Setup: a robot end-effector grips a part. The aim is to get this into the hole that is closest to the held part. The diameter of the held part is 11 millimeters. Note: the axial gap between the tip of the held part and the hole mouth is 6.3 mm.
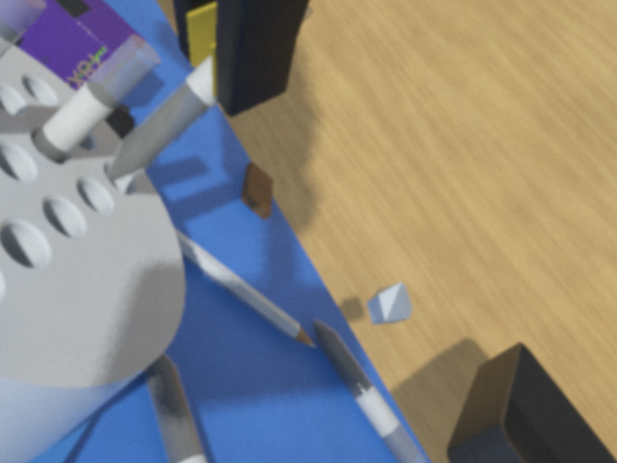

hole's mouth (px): (95, 195)
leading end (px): (108, 179)
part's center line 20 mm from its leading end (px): (156, 134)
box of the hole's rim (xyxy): [78, 178, 111, 212]
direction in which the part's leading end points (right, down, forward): [-0.72, 0.67, 0.19]
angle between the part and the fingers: 56°
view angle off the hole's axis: 62°
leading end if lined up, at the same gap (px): (109, 181)
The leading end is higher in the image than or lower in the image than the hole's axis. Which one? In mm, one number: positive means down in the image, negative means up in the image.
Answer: -0.7
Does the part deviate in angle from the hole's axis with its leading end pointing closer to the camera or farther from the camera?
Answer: closer
